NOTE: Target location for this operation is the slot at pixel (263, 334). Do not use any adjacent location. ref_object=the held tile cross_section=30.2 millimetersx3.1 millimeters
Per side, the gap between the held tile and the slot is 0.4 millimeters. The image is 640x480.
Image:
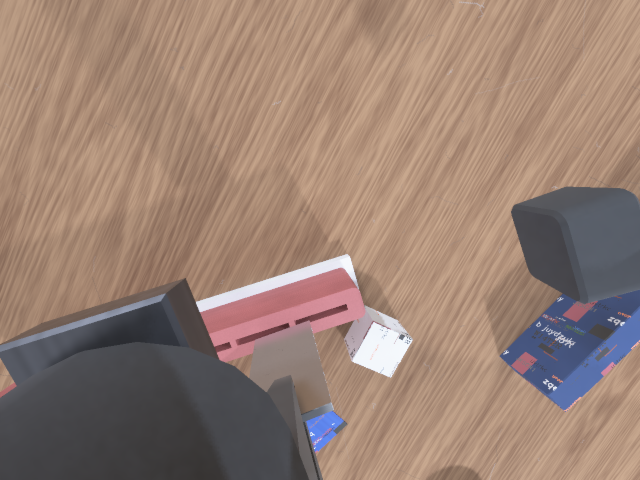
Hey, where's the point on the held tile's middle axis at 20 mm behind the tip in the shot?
(284, 352)
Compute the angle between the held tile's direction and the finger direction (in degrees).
4
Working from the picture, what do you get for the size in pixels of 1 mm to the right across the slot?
1.8
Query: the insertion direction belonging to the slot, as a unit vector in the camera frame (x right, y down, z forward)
[-0.09, -0.17, 0.98]
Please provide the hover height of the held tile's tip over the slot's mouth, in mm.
7.2
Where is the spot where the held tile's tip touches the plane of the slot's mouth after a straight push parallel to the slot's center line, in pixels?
(283, 325)
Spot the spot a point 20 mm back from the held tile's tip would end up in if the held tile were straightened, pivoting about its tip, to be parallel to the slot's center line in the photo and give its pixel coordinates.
(281, 353)
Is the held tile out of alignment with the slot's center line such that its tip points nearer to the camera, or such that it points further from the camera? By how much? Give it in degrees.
2° further
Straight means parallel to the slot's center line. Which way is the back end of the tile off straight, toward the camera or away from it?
Toward the camera, by 2°.
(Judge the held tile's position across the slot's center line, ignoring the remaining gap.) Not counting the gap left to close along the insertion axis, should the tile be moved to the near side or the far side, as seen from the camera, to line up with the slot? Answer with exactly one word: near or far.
far
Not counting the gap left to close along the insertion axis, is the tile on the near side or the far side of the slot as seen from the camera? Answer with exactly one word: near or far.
near
